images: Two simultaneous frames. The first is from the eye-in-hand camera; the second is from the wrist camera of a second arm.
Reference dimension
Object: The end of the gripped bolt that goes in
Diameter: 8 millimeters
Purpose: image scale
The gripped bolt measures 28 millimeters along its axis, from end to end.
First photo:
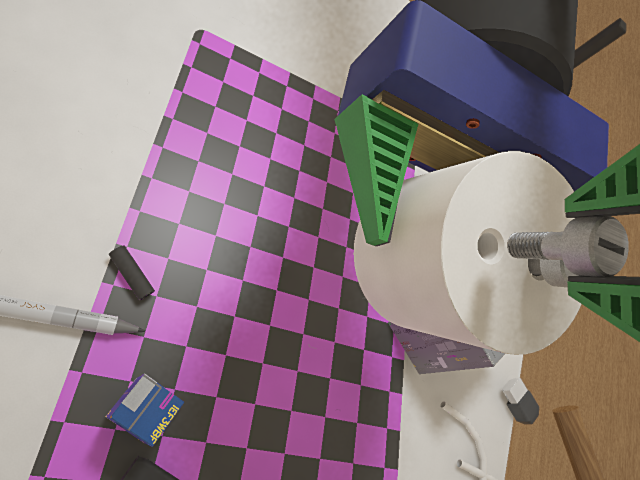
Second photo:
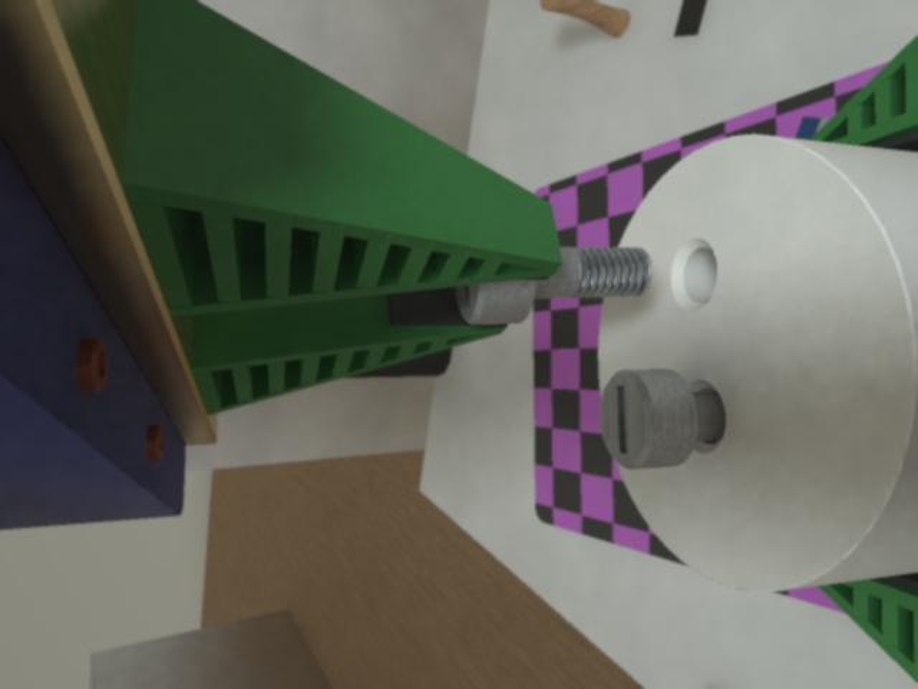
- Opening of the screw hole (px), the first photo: (491, 246)
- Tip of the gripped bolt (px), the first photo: (515, 245)
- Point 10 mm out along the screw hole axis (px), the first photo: (516, 245)
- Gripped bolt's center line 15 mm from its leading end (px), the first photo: (561, 245)
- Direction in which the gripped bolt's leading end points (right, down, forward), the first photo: [-0.42, 0.00, 0.91]
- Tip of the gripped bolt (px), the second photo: (639, 272)
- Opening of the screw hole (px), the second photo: (692, 274)
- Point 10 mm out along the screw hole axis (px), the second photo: (638, 272)
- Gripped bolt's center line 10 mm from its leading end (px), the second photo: (581, 272)
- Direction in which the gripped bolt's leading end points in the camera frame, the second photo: [0.97, -0.03, 0.26]
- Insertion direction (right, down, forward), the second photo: [0.96, 0.00, 0.28]
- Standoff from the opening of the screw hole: 9.9 mm
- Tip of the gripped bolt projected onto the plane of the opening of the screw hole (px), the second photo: (692, 274)
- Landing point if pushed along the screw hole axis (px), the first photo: (490, 246)
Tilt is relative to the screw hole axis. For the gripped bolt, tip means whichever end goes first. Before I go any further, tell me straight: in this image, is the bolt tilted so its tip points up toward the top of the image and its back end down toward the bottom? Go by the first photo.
Yes
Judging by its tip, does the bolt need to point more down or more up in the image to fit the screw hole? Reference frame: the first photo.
down
